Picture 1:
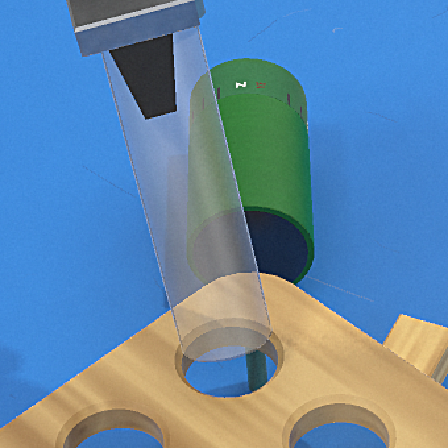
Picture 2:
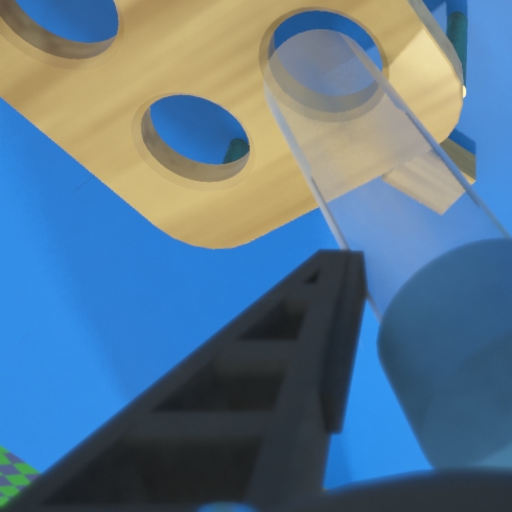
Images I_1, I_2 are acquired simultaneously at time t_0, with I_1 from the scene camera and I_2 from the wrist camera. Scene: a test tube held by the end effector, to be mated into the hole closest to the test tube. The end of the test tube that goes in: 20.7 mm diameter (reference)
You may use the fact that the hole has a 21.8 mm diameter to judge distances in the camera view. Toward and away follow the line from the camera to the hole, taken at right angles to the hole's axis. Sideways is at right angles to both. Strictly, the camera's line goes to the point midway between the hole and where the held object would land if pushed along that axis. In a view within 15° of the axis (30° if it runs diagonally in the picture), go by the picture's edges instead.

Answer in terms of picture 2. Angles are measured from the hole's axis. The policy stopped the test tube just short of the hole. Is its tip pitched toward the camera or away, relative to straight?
Its tip is pitched away from the camera.

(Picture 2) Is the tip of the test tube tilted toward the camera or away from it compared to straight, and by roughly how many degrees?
Away from the camera, 14°

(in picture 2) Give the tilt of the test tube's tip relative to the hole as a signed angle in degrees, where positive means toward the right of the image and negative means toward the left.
-21°

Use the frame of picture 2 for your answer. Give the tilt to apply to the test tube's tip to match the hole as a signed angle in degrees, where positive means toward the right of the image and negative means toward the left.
+21°

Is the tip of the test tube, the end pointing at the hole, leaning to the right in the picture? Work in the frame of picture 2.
No
